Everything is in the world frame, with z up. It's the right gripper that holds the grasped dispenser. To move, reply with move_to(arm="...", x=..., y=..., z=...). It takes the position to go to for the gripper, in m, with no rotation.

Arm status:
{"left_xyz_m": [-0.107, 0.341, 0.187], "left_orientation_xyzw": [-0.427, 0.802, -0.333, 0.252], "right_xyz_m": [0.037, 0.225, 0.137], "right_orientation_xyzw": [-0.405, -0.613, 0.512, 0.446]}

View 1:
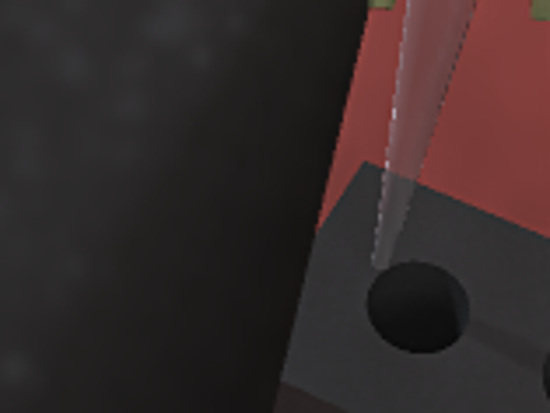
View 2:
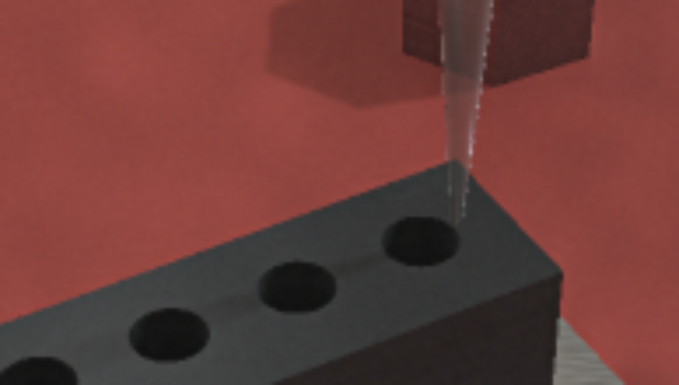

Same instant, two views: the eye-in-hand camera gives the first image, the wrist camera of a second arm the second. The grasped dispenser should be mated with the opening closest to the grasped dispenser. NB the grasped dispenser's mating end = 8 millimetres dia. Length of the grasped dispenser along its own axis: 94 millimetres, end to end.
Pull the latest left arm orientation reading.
[-0.427, 0.802, -0.333, 0.252]
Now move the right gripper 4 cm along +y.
move_to(arm="right", x=0.037, y=0.265, z=0.137)
